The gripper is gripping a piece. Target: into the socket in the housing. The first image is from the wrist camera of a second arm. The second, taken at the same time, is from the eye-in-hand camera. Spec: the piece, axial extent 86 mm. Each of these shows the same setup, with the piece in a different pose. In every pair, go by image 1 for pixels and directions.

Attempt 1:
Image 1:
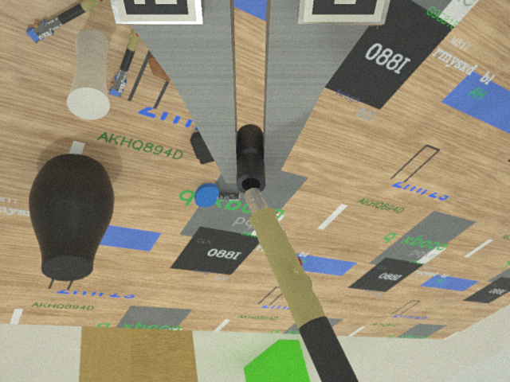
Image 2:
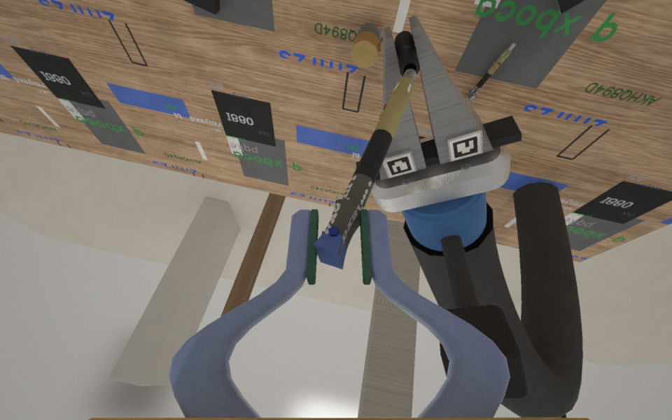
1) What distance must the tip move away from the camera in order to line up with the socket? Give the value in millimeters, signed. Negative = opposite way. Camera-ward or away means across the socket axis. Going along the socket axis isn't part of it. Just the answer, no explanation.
0.0
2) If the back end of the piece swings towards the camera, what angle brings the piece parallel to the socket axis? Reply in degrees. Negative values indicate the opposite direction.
9
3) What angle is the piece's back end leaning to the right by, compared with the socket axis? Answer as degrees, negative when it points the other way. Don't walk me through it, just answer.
20
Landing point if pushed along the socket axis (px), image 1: (251, 184)
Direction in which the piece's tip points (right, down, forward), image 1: [-0.36, -0.76, 0.54]
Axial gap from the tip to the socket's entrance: 3.2 mm

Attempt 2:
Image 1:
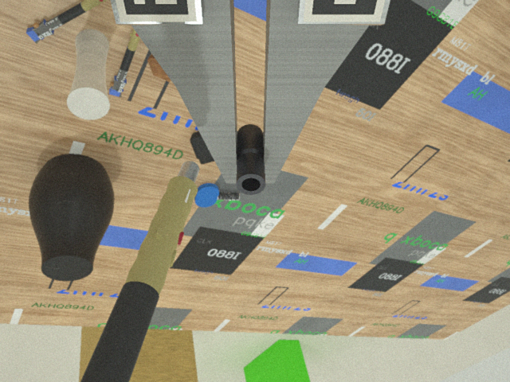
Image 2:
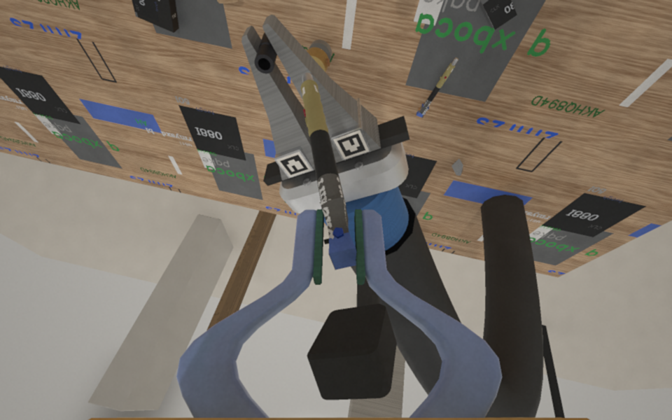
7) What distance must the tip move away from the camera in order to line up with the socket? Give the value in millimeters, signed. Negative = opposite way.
9.2
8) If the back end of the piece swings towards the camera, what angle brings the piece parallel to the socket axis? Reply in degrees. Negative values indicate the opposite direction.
-4
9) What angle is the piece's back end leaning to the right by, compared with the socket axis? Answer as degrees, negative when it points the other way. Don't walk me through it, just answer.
-9
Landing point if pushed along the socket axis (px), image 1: (192, 156)
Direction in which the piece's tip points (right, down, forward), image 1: [0.14, -0.65, 0.75]
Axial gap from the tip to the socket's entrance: 4.2 mm

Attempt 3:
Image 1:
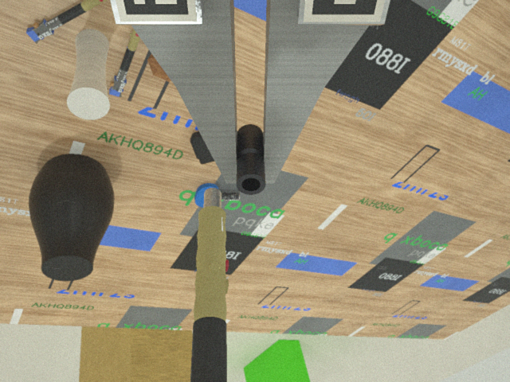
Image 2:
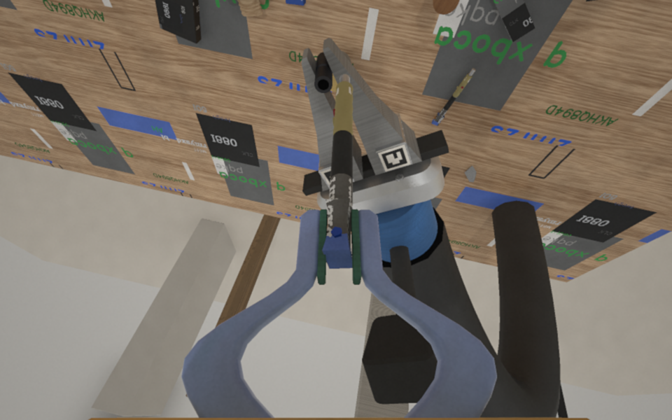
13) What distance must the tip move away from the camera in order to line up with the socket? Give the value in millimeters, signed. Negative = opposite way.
-0.6
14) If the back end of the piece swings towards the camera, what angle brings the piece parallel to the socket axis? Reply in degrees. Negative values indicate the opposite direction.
0
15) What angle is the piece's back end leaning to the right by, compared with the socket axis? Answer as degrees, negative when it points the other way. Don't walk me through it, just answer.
2
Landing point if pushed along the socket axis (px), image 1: (213, 185)
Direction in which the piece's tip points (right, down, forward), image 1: [-0.05, -0.72, 0.69]
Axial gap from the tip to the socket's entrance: 3.0 mm

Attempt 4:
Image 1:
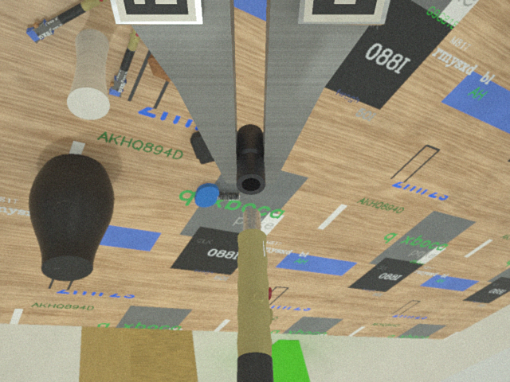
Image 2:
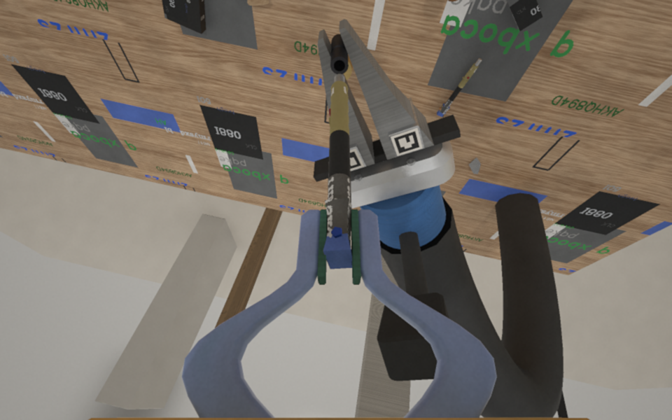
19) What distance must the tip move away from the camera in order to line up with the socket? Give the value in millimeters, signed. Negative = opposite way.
0.0
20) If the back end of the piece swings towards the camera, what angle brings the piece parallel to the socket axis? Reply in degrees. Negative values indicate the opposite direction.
0
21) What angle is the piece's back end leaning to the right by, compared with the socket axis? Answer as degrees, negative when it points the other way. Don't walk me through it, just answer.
0
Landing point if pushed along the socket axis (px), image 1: (251, 184)
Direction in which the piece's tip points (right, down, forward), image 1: [-0.01, -0.72, 0.69]
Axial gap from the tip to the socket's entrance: 10.7 mm

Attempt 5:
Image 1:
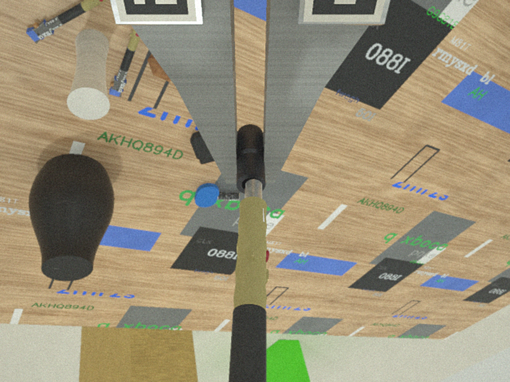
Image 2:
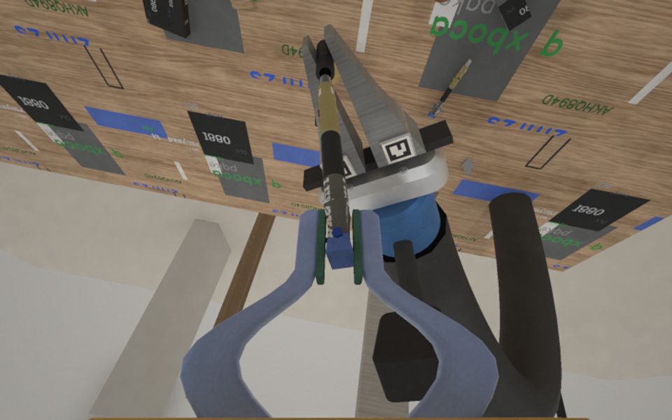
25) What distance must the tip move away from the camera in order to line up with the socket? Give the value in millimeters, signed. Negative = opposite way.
1.5
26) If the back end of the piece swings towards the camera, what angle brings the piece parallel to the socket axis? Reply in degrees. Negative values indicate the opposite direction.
-1
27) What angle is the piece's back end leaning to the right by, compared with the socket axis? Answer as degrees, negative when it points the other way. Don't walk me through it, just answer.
-2
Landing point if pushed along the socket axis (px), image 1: (253, 180)
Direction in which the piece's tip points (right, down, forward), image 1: [0.03, -0.71, 0.71]
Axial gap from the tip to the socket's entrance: 1.6 mm
